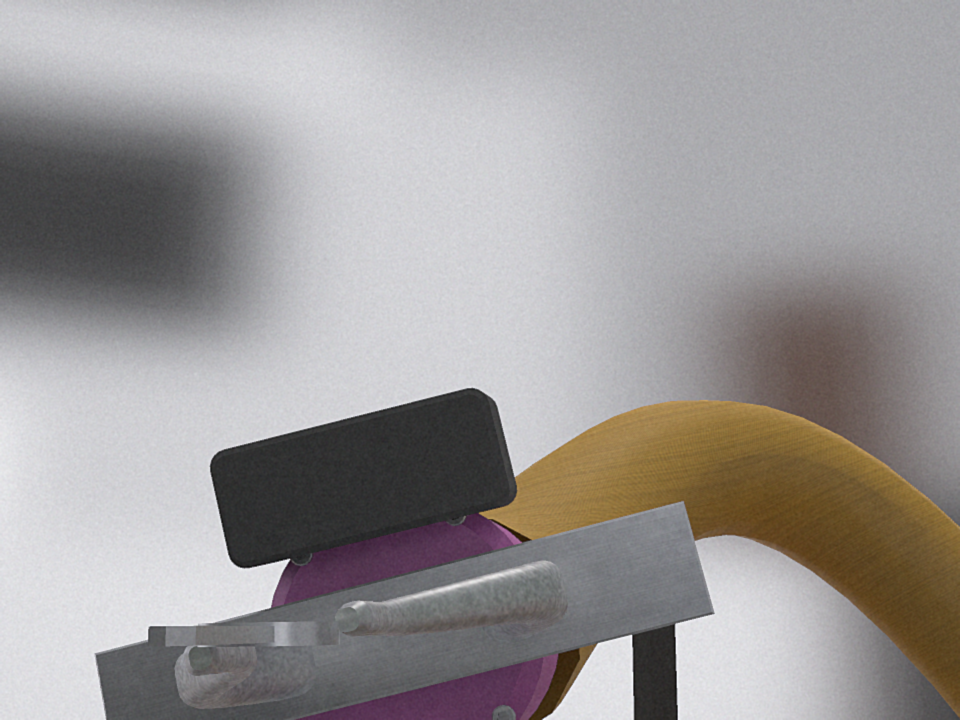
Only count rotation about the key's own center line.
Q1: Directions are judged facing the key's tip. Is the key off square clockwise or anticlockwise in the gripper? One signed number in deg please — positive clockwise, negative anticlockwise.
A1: 13
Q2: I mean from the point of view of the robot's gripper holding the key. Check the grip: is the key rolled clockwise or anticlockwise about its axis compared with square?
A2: Anticlockwise
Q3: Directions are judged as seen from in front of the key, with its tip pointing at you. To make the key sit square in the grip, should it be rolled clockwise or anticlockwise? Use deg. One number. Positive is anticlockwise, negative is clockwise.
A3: 13
